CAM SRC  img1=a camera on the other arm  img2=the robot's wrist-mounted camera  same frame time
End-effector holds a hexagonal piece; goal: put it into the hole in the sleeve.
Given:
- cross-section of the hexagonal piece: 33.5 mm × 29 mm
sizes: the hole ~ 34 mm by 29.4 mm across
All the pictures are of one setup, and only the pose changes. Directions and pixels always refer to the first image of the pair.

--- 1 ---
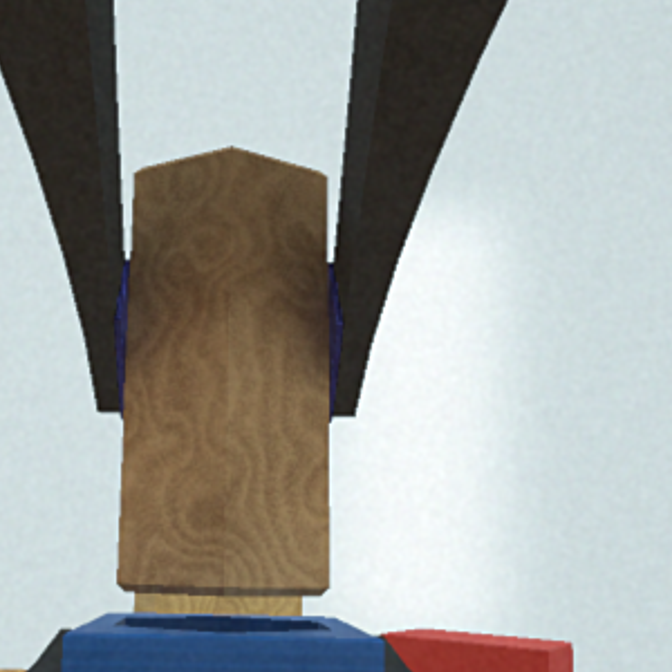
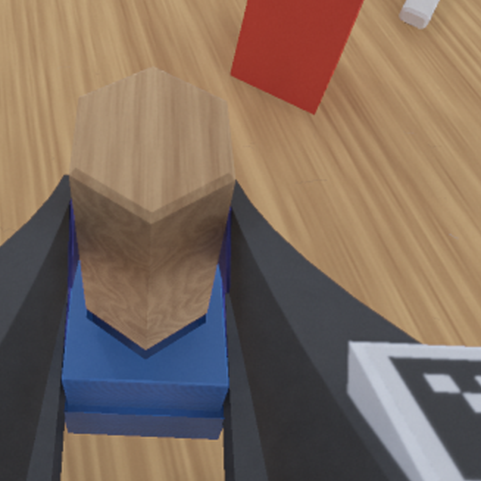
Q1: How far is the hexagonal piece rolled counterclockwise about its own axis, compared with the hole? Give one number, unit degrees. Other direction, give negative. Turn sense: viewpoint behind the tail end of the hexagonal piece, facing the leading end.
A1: 0
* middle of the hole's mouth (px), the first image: [222, 623]
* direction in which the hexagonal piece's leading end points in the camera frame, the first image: [-0.02, 0.98, -0.21]
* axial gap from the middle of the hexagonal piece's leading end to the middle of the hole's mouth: 4 mm

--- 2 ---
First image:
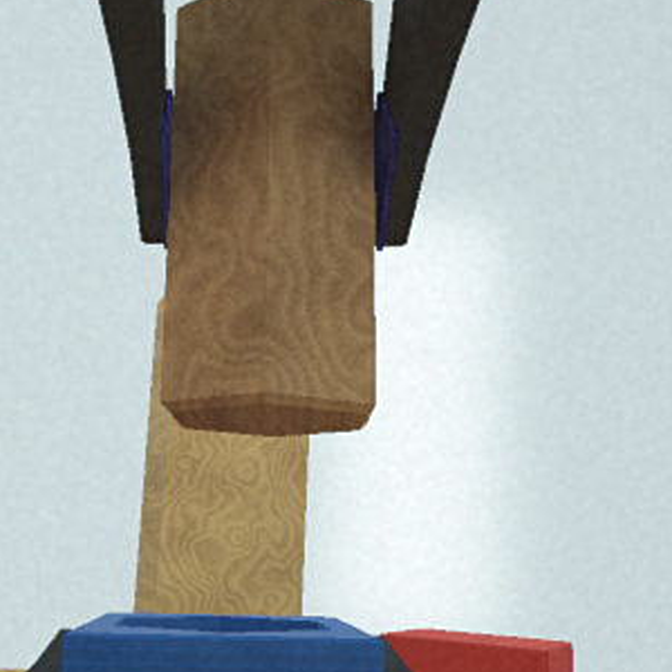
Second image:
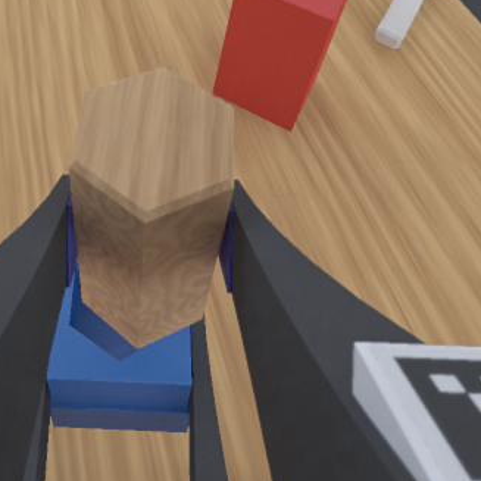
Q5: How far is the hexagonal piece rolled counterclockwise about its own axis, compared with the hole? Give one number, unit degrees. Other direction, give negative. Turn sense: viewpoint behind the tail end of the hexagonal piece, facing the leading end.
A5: -5
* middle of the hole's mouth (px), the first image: [222, 623]
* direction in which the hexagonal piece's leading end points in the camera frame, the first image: [-0.03, 0.98, -0.21]
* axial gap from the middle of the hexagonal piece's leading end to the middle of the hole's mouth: 28 mm

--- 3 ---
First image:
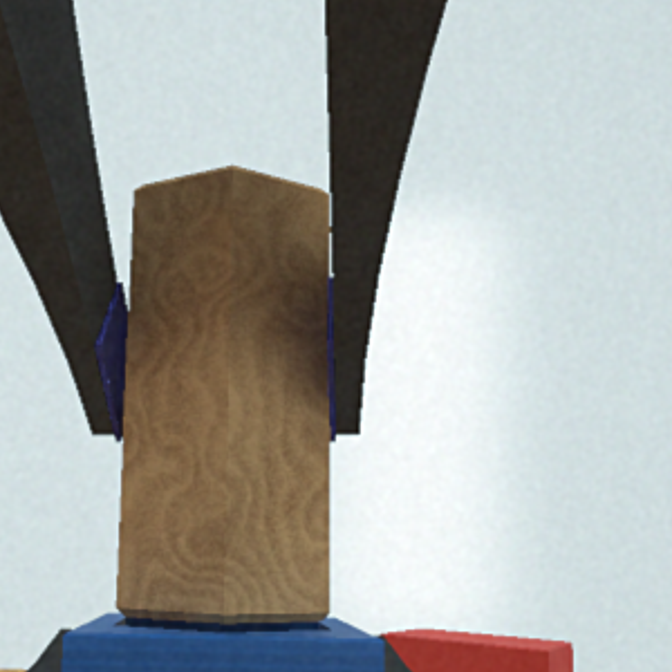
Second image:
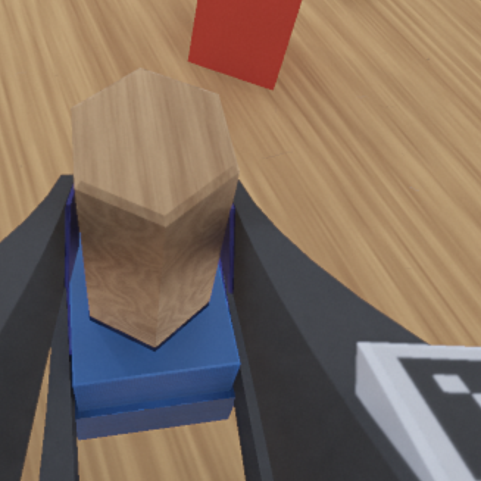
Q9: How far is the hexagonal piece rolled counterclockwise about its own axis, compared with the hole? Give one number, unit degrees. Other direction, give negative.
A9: 0
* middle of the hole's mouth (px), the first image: [222, 623]
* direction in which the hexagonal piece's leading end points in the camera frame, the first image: [-0.02, 0.98, -0.20]
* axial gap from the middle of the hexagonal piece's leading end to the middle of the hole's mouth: 1 mm

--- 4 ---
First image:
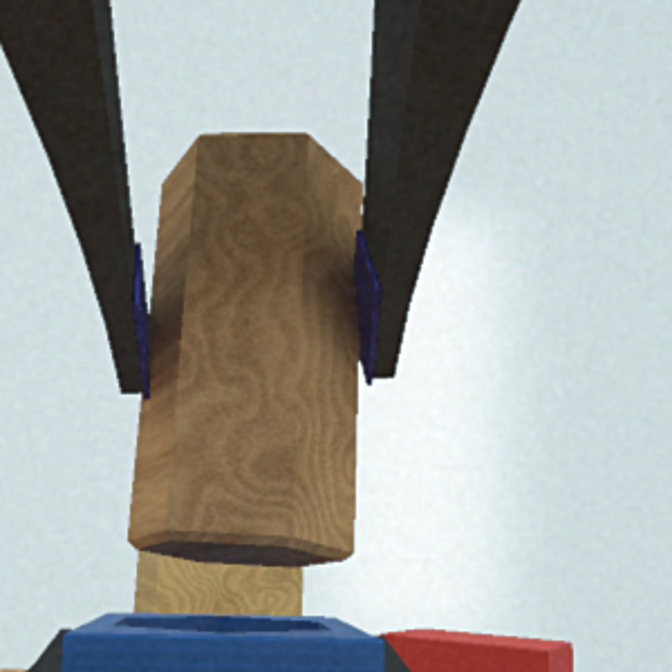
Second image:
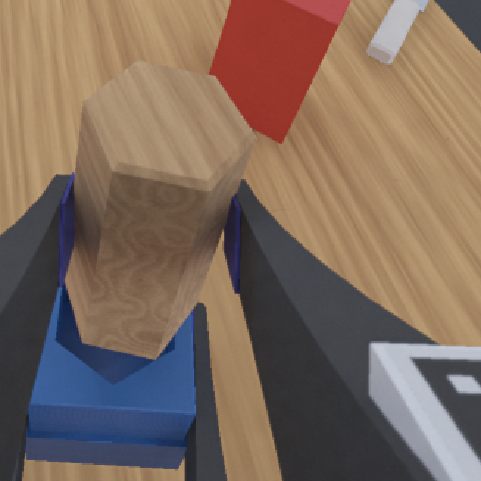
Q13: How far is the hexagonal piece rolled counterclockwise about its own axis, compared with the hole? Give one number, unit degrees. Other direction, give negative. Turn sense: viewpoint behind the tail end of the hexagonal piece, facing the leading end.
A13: 22
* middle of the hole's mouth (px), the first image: [222, 623]
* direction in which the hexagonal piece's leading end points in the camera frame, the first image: [-0.07, 0.95, -0.30]
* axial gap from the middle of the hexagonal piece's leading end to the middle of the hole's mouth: 10 mm
